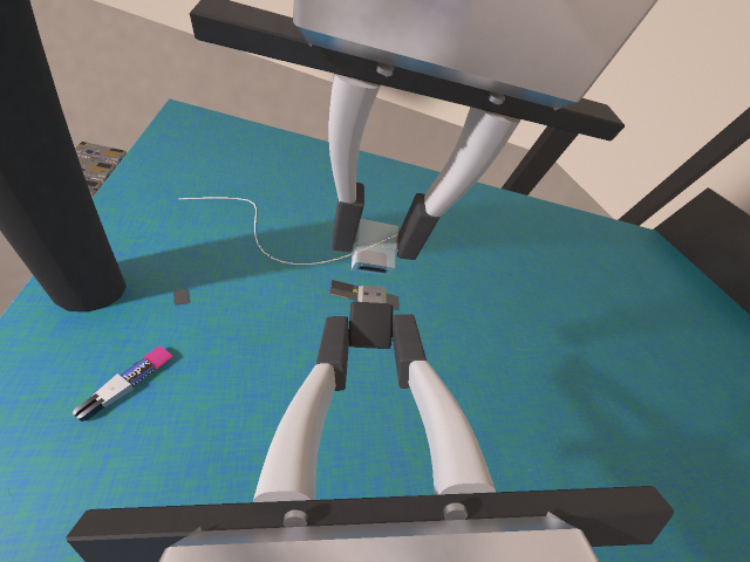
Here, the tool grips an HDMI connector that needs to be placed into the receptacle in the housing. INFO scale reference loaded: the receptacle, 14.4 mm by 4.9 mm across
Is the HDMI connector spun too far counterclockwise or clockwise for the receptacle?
Counterclockwise
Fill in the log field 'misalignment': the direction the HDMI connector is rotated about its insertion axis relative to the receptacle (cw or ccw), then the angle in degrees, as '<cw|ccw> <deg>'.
ccw 12
